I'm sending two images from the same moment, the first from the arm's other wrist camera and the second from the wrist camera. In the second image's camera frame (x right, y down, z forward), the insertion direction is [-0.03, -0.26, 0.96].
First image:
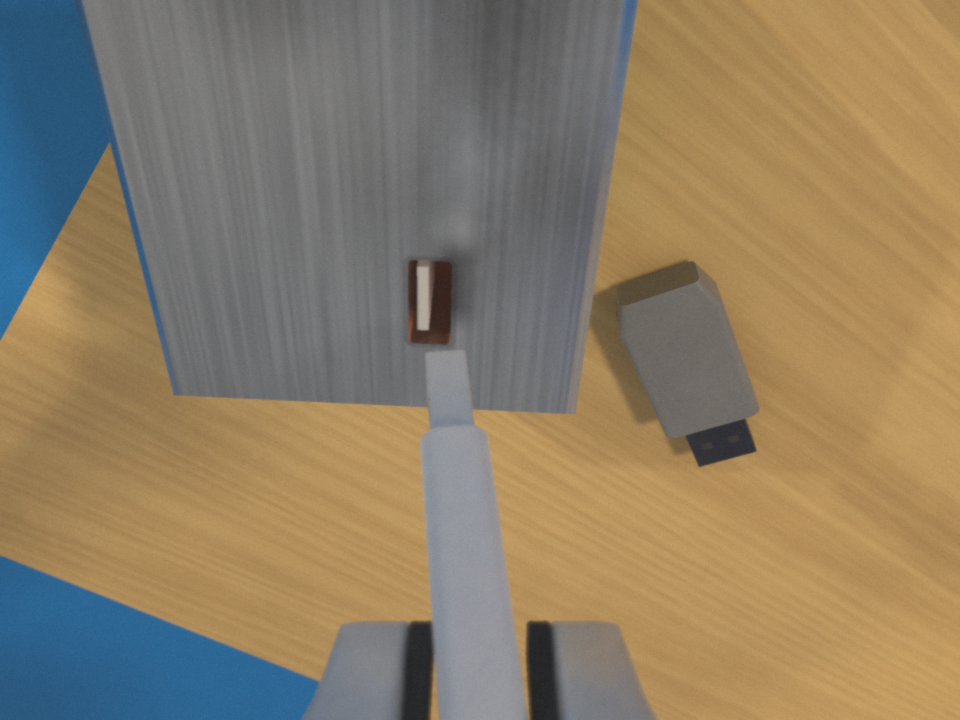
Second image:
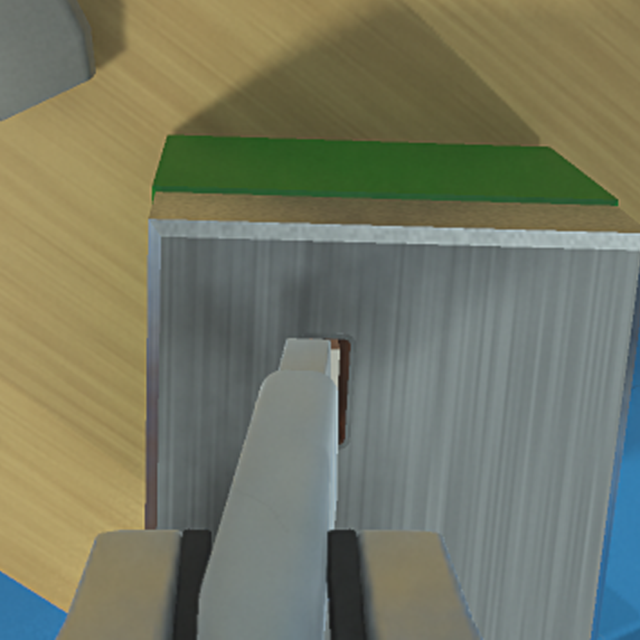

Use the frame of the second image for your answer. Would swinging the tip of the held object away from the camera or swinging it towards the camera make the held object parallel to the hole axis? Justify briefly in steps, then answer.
Tip at (308, 394)
30 mm back along its center line: (281, 542)
If it were straight, that would be at (332, 563)
The difference has a component of 26.7 px towards the camera
At about 11.73 px/mm, that's 26.7 / 11.73 = 2.3 mm
Its tail end leans asin(2.3 / 30) = 4° that way, so its tip points away from the camera
Answer: Towards
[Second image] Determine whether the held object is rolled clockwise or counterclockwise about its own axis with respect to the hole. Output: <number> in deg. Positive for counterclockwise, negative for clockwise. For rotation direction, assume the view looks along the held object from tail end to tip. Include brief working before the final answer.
Across its tip, its midline runs from (285, 393) to (330, 395)
Matched to the hole, that would run from (285, 392) to (330, 396)
So it's rolled about 2° counterclockwise
Answer: 2
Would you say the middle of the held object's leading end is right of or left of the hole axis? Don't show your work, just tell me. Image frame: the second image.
Left
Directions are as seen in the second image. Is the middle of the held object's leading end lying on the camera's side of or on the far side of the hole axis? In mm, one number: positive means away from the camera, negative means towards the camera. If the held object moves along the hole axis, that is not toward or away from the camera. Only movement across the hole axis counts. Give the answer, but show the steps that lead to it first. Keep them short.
The second image: tip at (308, 394), hole at (324, 392)
The first image: tip at (446, 386), hole at (429, 303)
Let g be the gap along the axis, d the offset away from the second image's camera, and s the offset to the right in the second image
s ≈ -1.7 mm
In the second image it looks 0.0 mm out along the axis: 0.42 g + 0.91 d + 0.01 s = 0.0
In the first image it looks 9.4 mm out along the axis: 0.61 g - 0.76 d + 0.23 s = 9.4
Solving: g = 10.2 mm, d = -4.7 mm
Answer: -4.7
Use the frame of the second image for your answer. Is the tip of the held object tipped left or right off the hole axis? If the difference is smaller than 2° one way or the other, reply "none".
Right
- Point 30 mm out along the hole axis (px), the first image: (407, 493)
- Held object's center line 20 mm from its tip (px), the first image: (460, 529)
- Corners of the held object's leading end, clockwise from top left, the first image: (424, 350), (465, 348), (466, 420), (428, 422)
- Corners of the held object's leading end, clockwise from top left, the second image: (286, 337), (331, 338), (329, 450), (285, 448)
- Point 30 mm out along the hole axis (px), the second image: (351, 540)
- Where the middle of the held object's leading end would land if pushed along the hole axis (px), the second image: (302, 355)
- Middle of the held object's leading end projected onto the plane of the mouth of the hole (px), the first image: (450, 332)
